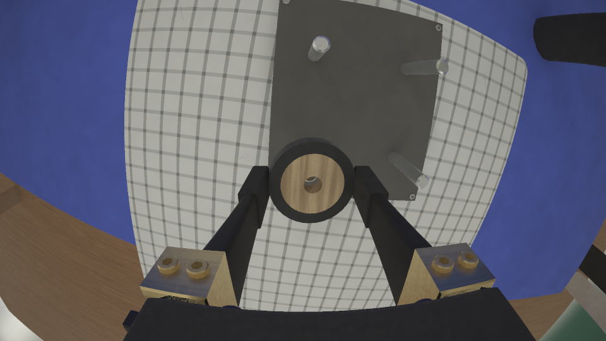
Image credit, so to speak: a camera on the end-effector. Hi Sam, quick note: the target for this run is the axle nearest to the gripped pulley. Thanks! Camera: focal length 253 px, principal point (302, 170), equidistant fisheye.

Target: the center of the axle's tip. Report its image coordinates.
(309, 175)
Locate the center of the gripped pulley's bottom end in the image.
(310, 177)
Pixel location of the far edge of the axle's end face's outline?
(310, 180)
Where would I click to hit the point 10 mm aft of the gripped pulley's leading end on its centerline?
(312, 184)
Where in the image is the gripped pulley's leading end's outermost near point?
(304, 137)
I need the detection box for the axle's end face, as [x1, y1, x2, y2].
[303, 169, 315, 180]
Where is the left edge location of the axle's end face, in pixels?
(303, 176)
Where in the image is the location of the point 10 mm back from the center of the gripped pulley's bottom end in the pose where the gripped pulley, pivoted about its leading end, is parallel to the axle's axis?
(310, 184)
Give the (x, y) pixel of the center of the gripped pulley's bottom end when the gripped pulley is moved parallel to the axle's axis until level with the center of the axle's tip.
(309, 175)
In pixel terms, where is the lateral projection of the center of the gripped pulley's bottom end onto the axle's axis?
(310, 177)
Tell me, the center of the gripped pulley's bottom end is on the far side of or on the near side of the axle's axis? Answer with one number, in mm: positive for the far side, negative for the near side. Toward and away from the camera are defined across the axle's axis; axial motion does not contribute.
0.0
